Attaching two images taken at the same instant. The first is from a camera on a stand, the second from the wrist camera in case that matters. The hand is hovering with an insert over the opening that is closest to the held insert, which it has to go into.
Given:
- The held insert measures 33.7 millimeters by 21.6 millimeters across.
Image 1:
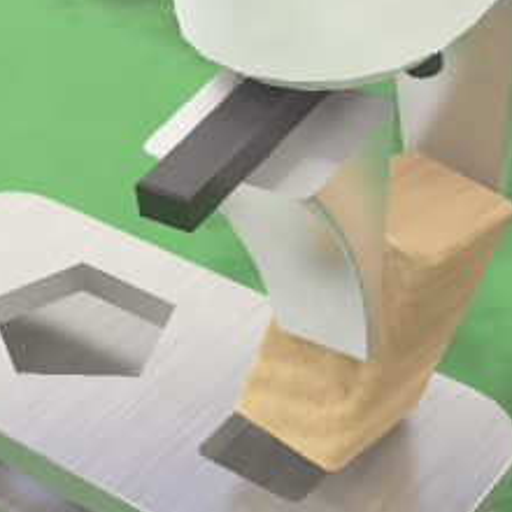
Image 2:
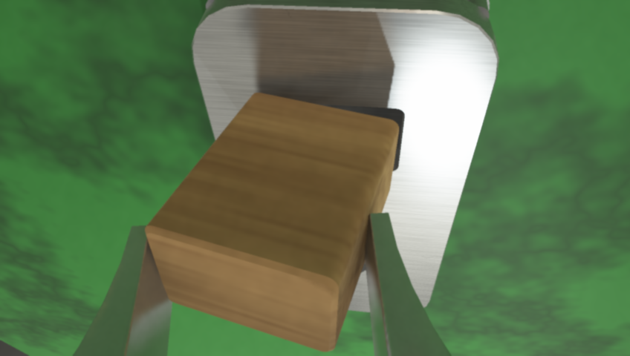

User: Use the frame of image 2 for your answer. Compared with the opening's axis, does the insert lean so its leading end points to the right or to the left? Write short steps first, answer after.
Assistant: Leading end at (322, 142)
30 mm back along its center line: (271, 236)
If it were straight, that would be at (304, 255)
The difference has a component of 34.9 px to the left
At about 5.28 px/mm, that's 34.9 / 5.28 = 6.6 mm
Its tail end leans asin(6.6 / 30) = 13° that way, so its leading end points to the right
Final answer: right

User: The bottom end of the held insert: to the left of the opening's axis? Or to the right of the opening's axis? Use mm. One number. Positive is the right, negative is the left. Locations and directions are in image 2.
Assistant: -1.9

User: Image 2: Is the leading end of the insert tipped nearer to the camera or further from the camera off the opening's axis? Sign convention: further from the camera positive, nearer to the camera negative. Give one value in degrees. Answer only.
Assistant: +6

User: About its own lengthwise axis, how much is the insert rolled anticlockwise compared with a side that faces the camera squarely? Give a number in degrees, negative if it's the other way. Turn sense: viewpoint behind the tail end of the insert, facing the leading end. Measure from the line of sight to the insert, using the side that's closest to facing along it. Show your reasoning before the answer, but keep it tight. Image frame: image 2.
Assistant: Across its leading end, its midline runs from (259, 128) to (391, 158)
Square to the camera, that would run from (261, 109) to (384, 176)
So it's rolled about 21° anticlockwise
Final answer: +21

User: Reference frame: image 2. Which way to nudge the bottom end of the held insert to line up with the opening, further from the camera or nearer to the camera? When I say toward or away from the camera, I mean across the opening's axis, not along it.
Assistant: further

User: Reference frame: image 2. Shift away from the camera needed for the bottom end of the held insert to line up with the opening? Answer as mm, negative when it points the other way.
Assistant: +4.7
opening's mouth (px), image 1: (295, 427)
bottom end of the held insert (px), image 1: (326, 408)
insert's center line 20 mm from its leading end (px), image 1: (367, 318)
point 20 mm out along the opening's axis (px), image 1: (308, 342)
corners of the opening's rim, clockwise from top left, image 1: (193, 451), (292, 356), (393, 403), (297, 505)
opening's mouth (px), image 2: (331, 138)
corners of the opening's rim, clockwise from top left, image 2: (258, 100), (406, 108), (398, 172), (268, 163)
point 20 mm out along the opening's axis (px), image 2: (322, 203)
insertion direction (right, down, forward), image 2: [0.13, -0.76, 0.63]
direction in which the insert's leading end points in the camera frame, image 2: [0.33, -0.64, 0.70]
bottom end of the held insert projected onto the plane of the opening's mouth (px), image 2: (326, 123)
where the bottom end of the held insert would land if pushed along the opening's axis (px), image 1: (322, 435)
